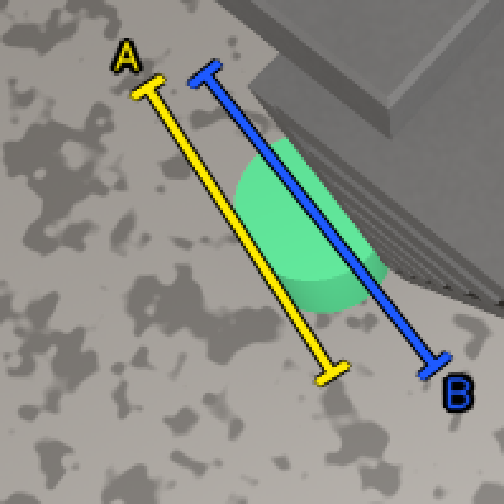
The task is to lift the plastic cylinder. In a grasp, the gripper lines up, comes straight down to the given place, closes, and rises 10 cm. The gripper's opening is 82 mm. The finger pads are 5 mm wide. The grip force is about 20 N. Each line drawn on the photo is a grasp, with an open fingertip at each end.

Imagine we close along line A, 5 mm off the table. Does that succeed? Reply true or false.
false
